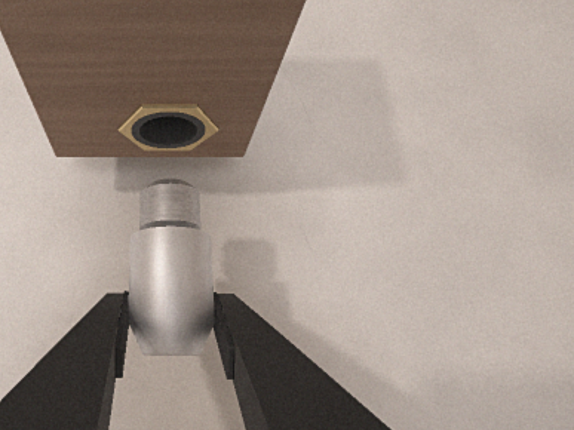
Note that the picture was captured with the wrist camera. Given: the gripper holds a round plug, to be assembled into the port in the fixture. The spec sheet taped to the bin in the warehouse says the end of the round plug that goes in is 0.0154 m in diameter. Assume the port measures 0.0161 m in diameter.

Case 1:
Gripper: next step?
It's lined up and straight, so push it straight in.
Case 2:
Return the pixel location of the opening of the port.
(168, 131)
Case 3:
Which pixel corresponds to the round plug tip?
(169, 186)
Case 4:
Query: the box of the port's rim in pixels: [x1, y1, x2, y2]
[139, 116, 197, 144]
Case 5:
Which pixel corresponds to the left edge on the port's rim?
(139, 131)
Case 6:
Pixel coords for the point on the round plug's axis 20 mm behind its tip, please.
(170, 262)
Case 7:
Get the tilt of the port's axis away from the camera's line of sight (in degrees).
60.6
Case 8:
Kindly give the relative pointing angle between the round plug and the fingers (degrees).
58.2
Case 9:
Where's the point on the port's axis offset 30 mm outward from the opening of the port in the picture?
(169, 236)
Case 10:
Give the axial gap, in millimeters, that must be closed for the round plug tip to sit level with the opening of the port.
17 mm
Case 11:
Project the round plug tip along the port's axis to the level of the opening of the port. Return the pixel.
(169, 131)
